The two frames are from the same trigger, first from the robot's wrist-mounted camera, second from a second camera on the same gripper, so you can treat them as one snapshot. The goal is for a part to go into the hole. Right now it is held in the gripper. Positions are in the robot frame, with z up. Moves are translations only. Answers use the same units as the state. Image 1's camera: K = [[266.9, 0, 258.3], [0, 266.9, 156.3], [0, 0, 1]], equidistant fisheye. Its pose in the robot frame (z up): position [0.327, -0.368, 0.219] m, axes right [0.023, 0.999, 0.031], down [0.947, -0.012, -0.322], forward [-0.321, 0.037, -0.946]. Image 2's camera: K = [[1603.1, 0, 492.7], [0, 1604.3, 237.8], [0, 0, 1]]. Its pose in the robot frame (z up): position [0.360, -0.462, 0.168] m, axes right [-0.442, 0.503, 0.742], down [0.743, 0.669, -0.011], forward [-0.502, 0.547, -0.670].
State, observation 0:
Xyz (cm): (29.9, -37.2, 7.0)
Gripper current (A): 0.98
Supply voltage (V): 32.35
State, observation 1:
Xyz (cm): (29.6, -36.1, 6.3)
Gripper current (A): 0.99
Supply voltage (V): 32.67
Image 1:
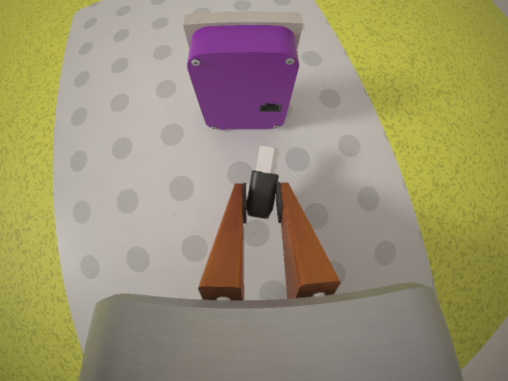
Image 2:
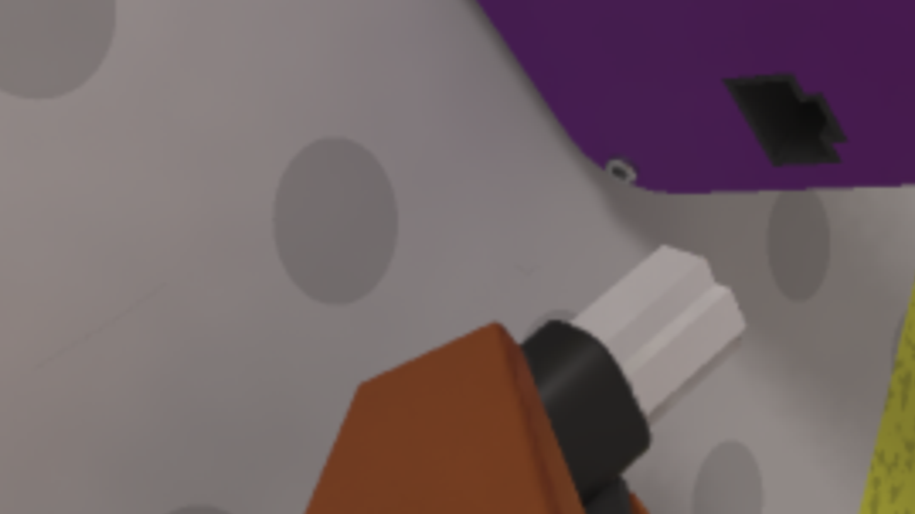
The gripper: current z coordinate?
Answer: 6.3
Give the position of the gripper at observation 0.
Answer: (29.9, -37.2, 7.0)
